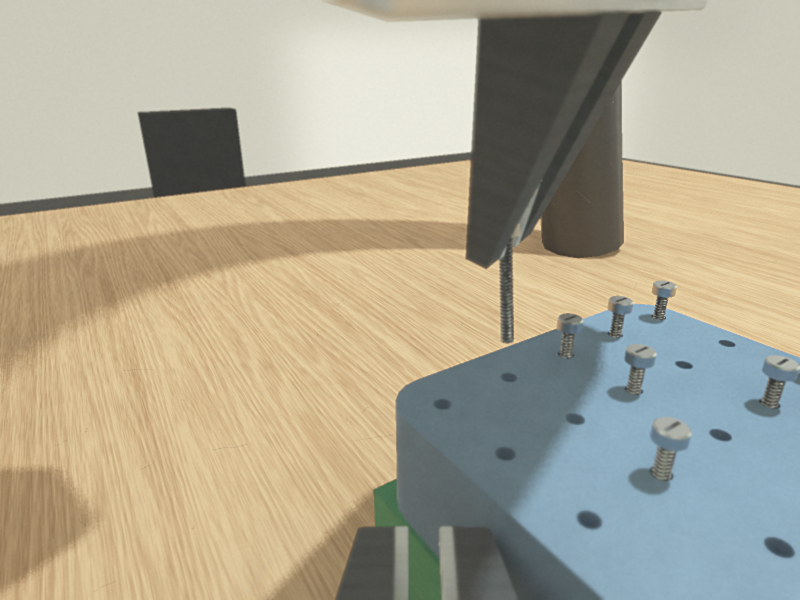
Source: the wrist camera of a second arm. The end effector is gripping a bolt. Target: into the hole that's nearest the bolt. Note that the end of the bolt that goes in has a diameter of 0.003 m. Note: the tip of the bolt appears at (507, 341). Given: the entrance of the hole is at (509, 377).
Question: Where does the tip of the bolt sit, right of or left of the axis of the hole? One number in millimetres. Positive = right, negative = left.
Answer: -1.0
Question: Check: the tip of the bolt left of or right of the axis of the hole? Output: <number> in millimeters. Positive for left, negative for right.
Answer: 1.0
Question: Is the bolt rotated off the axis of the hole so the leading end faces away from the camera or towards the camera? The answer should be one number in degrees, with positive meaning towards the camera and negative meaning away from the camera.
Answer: 6
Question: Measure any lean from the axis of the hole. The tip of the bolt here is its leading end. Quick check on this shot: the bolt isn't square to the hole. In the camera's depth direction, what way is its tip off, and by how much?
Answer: Toward the camera, 6°
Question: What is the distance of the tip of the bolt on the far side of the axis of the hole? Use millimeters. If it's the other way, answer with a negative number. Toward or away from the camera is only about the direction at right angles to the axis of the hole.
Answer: 0.3
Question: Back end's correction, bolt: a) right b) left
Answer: a
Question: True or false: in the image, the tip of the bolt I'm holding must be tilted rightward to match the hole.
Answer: False
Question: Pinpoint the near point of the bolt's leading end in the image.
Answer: (507, 343)
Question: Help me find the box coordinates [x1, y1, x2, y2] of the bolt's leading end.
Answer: [500, 338, 514, 343]
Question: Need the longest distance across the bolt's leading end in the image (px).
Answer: 14 px
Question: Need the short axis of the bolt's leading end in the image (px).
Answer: 5 px
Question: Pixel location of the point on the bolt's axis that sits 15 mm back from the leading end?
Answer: (506, 272)
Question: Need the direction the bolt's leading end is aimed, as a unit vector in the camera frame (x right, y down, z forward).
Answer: [0.07, 0.96, 0.28]
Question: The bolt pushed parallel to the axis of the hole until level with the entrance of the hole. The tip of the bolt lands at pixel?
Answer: (504, 376)
